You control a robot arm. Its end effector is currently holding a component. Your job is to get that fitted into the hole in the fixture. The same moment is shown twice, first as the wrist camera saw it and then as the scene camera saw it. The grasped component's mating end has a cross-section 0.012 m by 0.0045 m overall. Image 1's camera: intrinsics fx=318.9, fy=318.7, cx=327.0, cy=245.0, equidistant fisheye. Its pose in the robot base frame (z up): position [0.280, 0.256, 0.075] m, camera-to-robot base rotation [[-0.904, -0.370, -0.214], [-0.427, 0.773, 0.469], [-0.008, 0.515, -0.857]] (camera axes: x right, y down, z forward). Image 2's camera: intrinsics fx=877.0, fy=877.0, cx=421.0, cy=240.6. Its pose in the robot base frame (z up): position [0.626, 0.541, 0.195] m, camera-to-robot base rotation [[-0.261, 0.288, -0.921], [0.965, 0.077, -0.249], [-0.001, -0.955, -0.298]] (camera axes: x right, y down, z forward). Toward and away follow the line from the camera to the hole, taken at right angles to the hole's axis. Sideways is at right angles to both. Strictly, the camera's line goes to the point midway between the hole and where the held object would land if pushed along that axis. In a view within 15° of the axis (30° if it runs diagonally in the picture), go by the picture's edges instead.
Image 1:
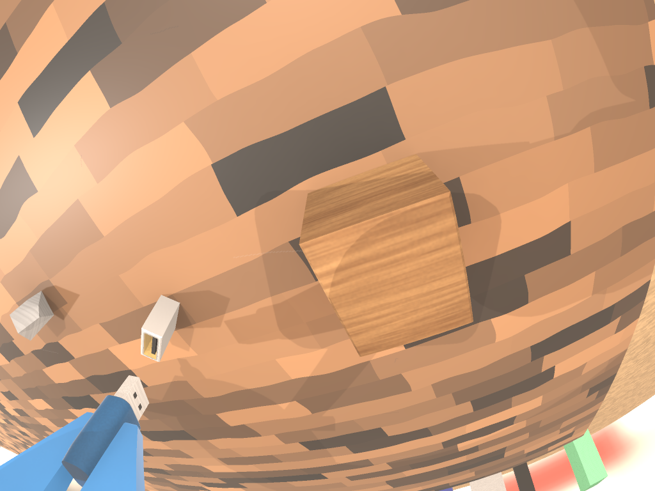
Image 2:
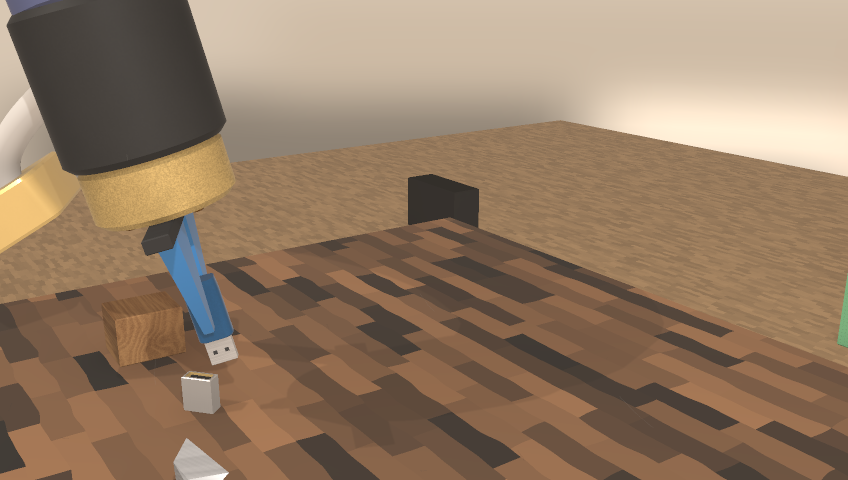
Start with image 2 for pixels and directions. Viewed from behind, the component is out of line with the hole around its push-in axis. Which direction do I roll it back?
Clockwise
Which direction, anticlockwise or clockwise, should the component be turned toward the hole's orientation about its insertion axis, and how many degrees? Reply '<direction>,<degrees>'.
clockwise,25
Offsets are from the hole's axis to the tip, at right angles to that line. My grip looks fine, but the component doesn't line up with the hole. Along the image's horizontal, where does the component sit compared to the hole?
To the right of it.
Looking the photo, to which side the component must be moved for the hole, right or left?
Left
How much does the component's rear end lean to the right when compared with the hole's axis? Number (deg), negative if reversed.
-14
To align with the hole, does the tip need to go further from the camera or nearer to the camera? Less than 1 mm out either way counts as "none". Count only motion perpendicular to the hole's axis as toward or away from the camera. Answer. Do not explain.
further
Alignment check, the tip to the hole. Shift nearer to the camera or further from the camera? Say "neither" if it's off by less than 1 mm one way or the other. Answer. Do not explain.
further
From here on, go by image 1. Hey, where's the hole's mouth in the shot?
[150, 346]
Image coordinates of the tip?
[139, 389]
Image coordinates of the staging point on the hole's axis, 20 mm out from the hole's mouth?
[126, 396]
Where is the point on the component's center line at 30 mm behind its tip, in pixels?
[97, 453]
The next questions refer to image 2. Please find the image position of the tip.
[225, 359]
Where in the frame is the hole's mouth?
[199, 375]
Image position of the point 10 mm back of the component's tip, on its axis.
[218, 340]
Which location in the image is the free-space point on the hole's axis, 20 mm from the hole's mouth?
[196, 335]
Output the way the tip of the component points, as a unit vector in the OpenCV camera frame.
[0.24, 0.92, 0.31]
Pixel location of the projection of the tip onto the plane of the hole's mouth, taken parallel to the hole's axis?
[226, 379]
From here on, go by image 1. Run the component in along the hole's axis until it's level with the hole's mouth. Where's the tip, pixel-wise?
[148, 368]
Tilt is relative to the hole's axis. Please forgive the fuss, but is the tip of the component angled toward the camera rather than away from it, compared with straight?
No
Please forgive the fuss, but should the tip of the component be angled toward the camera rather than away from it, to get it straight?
Yes
